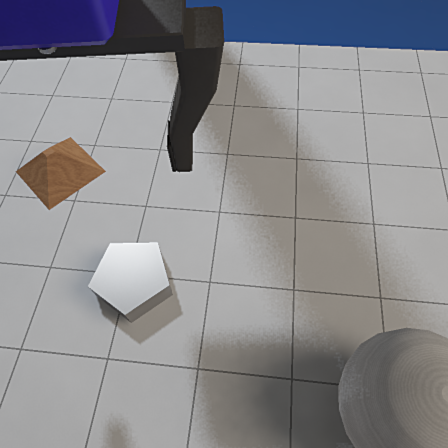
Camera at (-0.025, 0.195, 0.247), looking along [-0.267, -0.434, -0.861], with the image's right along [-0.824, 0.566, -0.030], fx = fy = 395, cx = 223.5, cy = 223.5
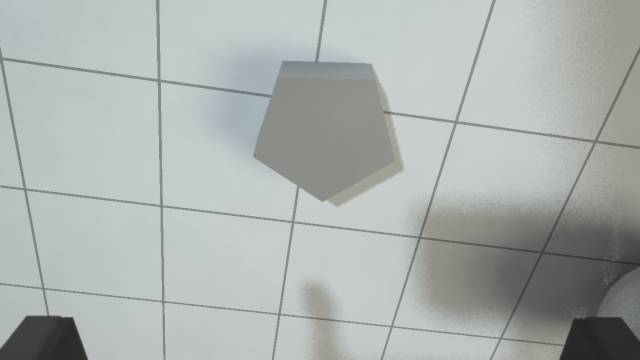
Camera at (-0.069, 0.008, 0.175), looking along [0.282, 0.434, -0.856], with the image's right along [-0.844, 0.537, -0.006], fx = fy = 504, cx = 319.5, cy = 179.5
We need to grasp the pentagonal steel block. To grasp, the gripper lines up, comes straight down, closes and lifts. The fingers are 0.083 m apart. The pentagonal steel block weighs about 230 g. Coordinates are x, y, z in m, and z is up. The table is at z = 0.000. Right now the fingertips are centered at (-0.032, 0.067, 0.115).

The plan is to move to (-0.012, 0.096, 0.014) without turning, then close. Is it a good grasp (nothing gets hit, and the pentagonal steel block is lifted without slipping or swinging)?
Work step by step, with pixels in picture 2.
Open fingertips: (211, 195) and (429, 196)
Their height above the table: 0.014 m
Way in: clear.
The fingers overlap it by 0.003 m from their tips.
They meet a corner or a slope.
That's too steep for friction to hold.
Answer: No.

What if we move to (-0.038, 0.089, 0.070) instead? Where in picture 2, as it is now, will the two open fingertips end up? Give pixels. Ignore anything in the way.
(230, 249) and (543, 249)

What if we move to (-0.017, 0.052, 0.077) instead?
(58, 199) and (414, 200)

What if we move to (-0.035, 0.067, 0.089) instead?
(144, 244) and (529, 244)

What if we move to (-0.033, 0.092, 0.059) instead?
(229, 239) and (515, 240)

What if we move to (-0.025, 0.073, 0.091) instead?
(128, 285) and (499, 286)
